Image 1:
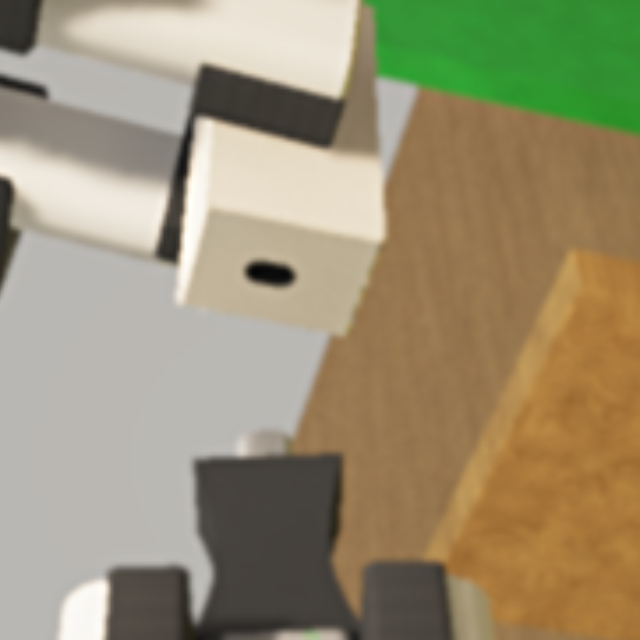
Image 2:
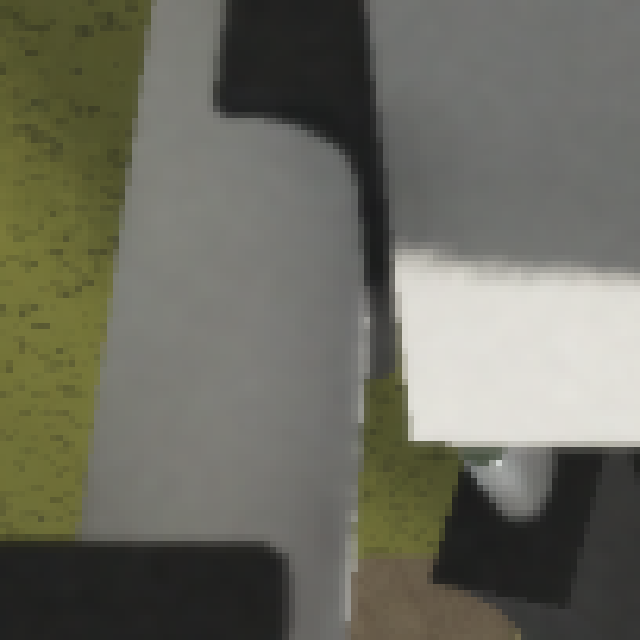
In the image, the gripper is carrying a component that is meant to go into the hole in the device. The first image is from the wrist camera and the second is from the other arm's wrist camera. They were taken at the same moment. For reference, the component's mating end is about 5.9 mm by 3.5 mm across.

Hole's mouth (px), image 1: (270, 274)
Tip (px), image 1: (265, 442)
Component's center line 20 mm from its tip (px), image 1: (271, 551)
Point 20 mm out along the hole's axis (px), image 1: (266, 392)
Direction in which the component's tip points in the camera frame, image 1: [-0.03, -0.55, 0.83]
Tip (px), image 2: (488, 424)
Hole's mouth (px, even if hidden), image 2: (555, 283)
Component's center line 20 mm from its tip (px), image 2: (564, 534)
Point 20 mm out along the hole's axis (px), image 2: (555, 419)
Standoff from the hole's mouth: 23.5 mm
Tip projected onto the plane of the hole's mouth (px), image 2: (481, 265)
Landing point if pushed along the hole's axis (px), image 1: (270, 301)
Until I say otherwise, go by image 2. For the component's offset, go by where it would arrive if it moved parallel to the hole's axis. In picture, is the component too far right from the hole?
No
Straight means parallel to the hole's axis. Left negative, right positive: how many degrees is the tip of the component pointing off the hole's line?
-14°
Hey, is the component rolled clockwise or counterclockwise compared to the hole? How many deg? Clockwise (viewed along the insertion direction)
15° counterclockwise
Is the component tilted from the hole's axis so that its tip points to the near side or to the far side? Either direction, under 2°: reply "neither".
neither
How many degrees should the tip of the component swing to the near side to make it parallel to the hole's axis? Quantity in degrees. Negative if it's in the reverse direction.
1
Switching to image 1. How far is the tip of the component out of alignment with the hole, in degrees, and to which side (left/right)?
3 degrees, left
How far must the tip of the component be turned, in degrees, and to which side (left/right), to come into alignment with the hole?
3 degrees, right
